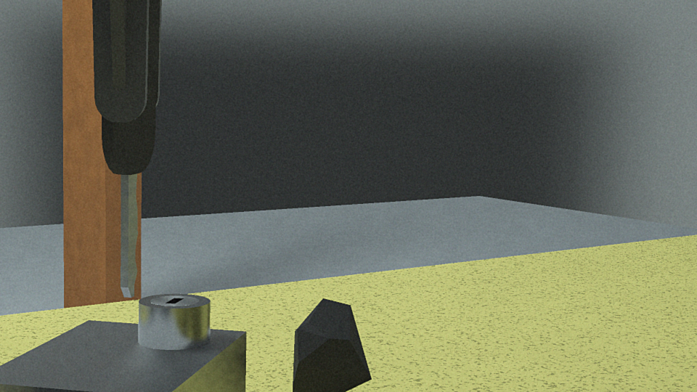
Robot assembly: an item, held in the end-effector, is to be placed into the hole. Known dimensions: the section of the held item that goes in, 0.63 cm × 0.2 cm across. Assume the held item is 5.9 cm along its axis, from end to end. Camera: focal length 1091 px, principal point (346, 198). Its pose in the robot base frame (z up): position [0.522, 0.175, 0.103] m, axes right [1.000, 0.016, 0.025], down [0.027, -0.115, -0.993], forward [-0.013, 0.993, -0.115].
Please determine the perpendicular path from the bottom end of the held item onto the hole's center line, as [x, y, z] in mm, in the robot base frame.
[12.0, -1.9, 0.0]
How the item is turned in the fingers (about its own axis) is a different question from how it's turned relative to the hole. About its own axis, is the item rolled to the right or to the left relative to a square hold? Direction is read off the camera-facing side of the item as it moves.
Left
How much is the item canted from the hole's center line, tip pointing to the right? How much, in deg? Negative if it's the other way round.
0
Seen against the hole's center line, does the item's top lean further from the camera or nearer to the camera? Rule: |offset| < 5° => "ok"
ok
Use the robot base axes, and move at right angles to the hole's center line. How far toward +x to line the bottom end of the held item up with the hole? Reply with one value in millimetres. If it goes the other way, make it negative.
12.0
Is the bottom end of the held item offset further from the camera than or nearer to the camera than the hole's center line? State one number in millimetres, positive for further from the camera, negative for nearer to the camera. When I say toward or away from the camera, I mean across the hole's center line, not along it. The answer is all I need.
4.1
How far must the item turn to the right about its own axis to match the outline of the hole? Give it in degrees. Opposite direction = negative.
0
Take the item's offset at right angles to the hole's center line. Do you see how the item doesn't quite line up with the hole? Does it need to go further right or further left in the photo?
It needs to go further right.
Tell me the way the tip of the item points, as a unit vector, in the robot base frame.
[0.00, 0.00, -1.00]
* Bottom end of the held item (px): (129, 296)
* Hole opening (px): (174, 300)
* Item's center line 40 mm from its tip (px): (129, 140)
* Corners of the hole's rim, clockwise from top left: (165, 303), (174, 297), (184, 298), (174, 304)
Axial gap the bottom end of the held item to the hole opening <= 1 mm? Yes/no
Yes
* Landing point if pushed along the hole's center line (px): (129, 298)
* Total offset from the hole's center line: 12.1 mm
